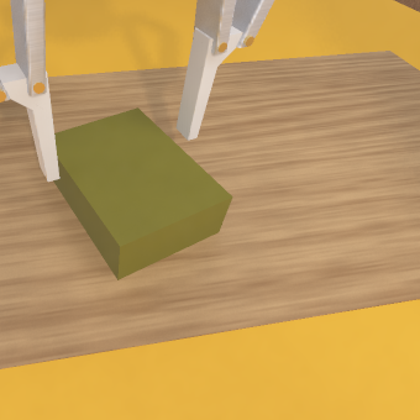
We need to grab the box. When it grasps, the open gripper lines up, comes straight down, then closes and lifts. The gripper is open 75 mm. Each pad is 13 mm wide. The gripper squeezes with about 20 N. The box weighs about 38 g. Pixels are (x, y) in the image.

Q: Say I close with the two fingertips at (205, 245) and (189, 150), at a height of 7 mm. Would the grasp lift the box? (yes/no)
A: no
